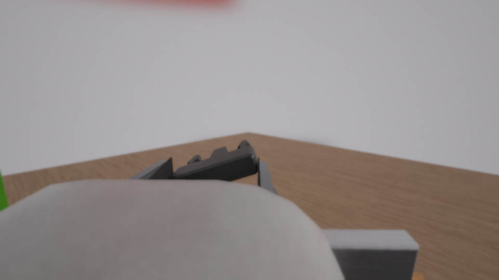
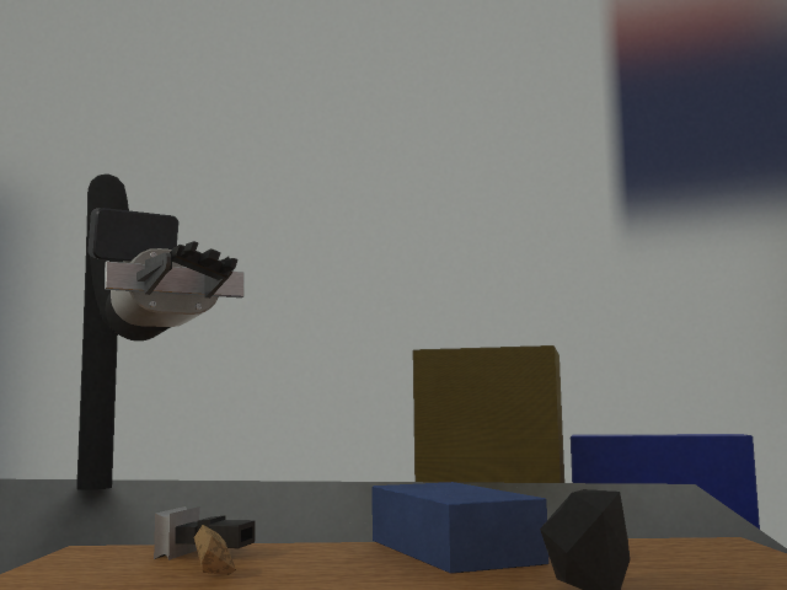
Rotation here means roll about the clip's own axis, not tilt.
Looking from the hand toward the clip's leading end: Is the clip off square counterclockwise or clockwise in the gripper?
counterclockwise
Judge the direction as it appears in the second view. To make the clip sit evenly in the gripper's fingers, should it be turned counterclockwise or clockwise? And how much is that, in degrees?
18 degrees counterclockwise
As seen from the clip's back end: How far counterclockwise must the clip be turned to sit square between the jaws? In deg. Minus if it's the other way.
-18
